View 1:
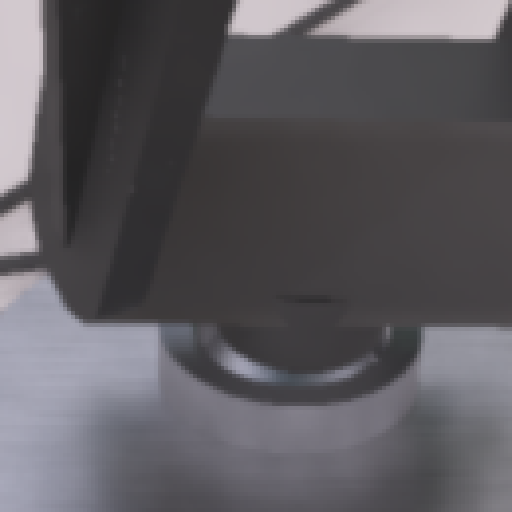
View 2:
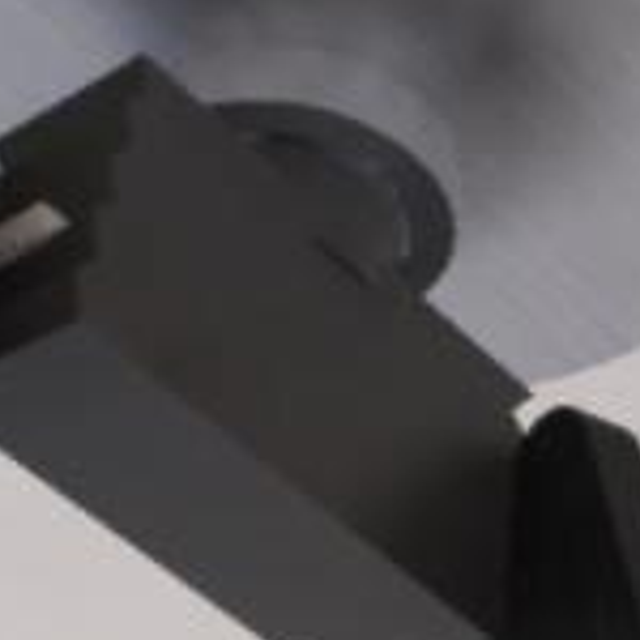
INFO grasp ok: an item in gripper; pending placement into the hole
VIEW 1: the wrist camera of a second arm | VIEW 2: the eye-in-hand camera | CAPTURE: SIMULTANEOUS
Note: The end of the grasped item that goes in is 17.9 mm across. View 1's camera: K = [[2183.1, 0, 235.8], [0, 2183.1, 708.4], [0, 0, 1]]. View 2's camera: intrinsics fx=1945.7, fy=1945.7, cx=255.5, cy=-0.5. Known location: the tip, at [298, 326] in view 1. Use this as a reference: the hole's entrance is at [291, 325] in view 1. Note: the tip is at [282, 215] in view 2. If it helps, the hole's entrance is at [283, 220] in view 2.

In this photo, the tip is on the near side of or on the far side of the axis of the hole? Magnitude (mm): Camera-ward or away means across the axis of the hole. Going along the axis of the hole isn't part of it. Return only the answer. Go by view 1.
0.5 mm to the near side
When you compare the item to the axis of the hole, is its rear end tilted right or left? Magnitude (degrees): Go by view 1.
1 degree right
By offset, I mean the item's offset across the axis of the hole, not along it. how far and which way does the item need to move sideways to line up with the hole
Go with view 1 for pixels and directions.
0.8 mm left
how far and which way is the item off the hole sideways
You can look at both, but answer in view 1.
0.8 mm right
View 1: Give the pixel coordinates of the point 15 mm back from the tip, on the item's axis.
[309, 202]
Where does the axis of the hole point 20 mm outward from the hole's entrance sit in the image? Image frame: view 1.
[302, 157]
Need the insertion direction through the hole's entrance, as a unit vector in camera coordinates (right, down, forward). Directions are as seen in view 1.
[-0.04, 0.70, 0.71]
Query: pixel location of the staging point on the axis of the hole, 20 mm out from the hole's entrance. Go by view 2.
[244, 424]
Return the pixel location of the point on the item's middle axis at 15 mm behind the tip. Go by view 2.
[250, 363]
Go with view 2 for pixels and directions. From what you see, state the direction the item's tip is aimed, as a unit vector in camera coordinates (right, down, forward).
[0.17, -0.66, 0.73]
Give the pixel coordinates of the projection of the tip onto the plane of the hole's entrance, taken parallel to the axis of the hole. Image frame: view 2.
[283, 212]
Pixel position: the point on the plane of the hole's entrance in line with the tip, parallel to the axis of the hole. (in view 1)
[298, 328]
